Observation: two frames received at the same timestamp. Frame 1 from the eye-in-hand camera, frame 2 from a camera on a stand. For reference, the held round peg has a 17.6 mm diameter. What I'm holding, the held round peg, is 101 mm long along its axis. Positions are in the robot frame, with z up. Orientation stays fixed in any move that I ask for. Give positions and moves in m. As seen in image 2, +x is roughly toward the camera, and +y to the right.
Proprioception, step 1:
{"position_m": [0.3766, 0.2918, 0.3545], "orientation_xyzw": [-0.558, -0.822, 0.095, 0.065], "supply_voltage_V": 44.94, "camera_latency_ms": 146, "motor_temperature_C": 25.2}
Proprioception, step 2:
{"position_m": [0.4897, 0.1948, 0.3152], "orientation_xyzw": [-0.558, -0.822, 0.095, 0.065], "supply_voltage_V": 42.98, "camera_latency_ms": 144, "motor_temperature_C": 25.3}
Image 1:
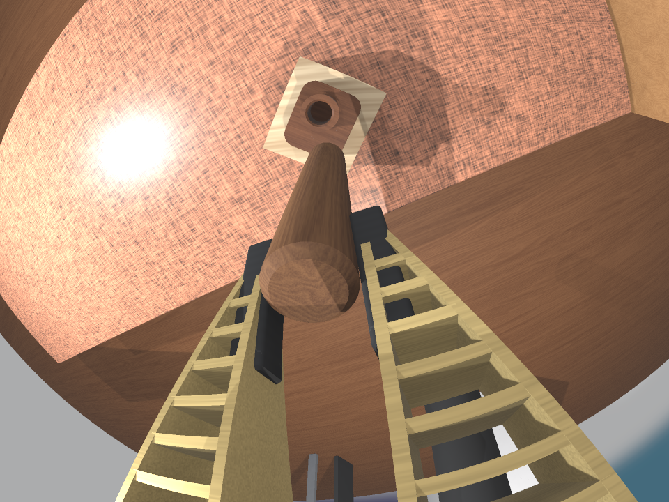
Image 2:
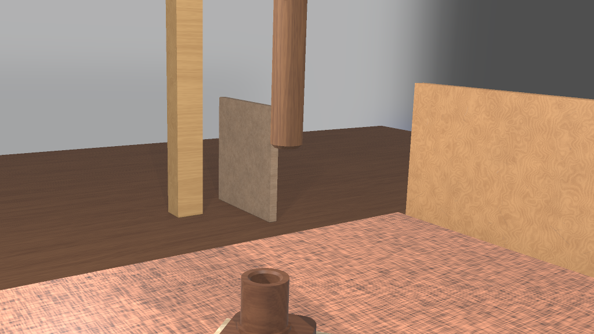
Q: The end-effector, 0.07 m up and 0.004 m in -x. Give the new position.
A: [0.4857, 0.1948, 0.3852]
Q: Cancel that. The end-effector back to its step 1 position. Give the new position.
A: [0.3766, 0.2918, 0.3545]
